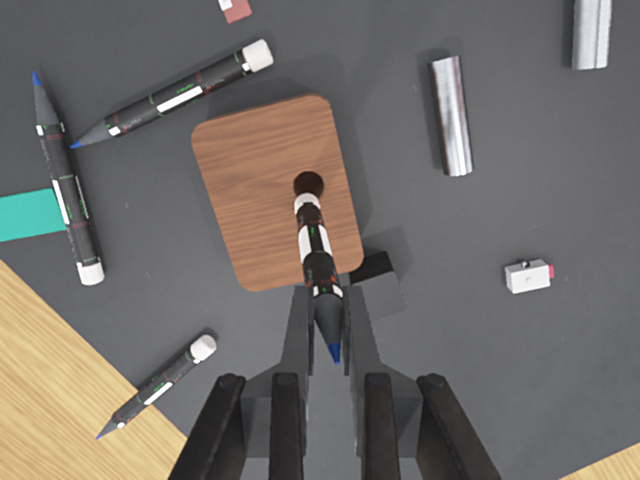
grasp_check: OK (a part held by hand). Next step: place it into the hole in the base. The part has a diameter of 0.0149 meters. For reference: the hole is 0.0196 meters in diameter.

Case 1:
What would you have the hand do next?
Tilt the part's rear end 6 deg to the left and 4 deg nearer to the camera, pivoting on its leading end. Shift the part 10.1 mm nearer to the camera. Then push it straight in.
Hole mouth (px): [308, 186]
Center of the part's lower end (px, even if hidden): [306, 204]
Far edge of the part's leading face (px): [305, 213]
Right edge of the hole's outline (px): [324, 188]
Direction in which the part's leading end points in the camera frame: [-0.10, -0.43, 0.90]
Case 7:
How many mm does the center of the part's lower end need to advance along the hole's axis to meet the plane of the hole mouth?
Unclear when looking along the axis: roughly 0 to 10 mm. A side view would help.
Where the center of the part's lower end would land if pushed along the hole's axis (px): [306, 202]
